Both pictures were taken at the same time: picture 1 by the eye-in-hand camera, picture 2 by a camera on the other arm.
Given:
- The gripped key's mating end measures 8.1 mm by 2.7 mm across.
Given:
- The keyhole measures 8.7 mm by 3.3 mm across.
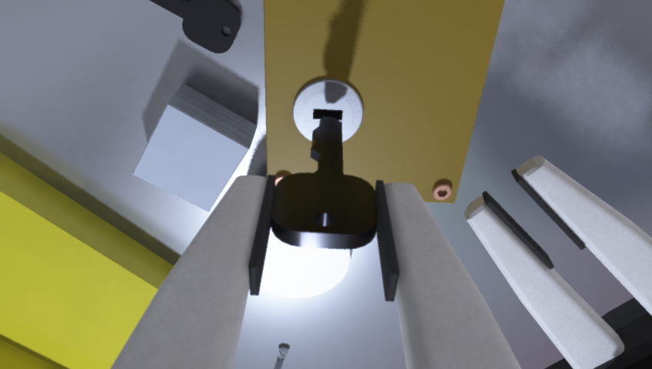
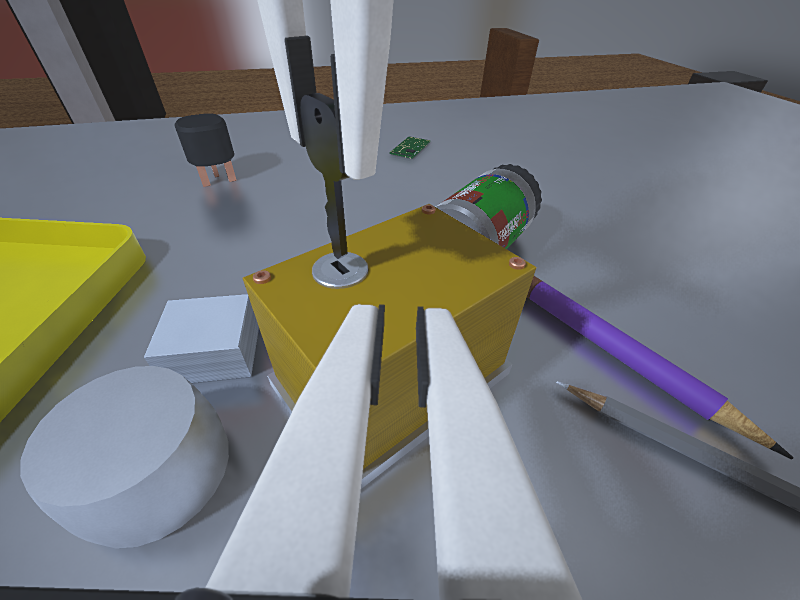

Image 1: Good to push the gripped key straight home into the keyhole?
Yes. It's lined up and straight, so push it straight in.

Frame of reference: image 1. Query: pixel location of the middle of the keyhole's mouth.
(327, 114)

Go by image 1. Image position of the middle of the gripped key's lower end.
(327, 121)

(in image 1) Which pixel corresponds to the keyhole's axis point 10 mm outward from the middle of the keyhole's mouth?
(327, 129)

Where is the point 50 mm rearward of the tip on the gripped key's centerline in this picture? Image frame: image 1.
(323, 231)

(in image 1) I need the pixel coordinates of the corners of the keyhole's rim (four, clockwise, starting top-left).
(313, 108), (342, 110), (342, 120), (312, 118)

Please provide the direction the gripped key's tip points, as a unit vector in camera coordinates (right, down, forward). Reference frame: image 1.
[0.02, -0.54, 0.84]

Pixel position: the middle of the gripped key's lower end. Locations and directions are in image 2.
(339, 256)

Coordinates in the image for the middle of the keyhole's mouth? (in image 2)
(340, 267)

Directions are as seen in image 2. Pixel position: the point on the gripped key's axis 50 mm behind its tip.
(323, 109)

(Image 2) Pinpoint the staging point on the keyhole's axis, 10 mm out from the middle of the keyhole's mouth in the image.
(337, 245)

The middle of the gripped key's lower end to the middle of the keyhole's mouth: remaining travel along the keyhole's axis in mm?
5.0 mm

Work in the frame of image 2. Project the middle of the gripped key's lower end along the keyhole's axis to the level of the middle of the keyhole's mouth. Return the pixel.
(340, 267)

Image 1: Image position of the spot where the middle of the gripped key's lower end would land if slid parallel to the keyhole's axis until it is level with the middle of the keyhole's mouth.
(327, 113)
